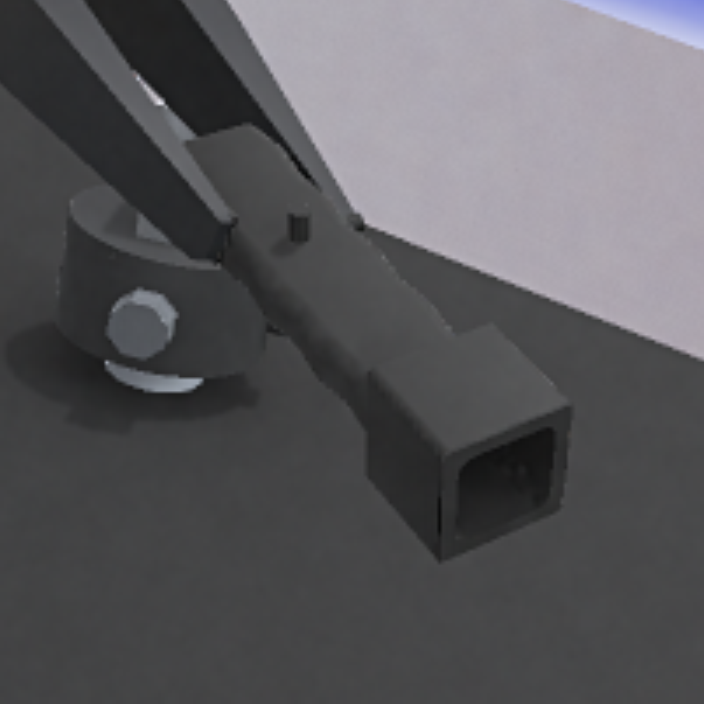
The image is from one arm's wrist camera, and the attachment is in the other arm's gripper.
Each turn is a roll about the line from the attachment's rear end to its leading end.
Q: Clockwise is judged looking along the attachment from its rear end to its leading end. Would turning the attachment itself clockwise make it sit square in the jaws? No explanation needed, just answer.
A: no
